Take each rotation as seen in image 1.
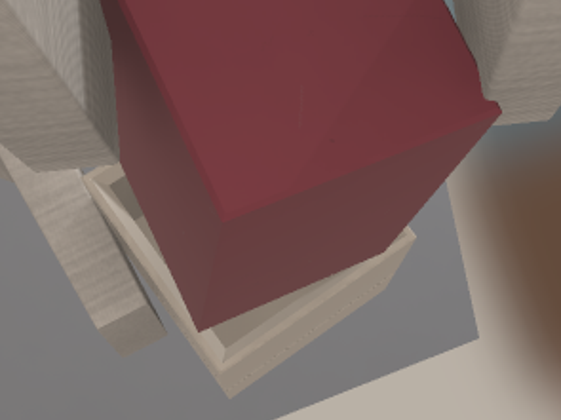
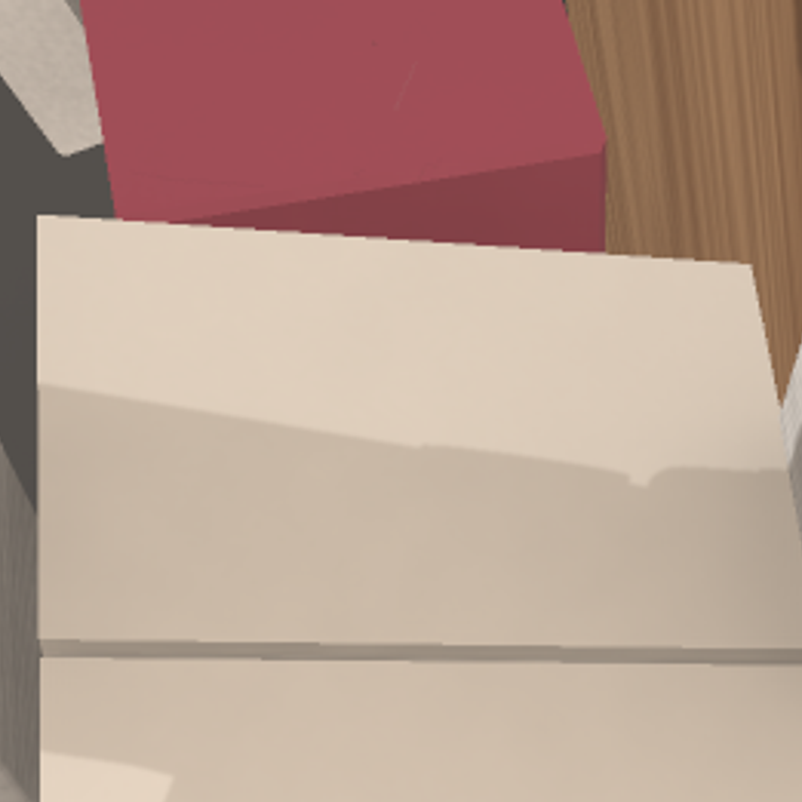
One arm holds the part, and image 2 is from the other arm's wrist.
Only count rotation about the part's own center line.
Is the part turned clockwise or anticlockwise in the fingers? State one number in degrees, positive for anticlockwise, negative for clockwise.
19
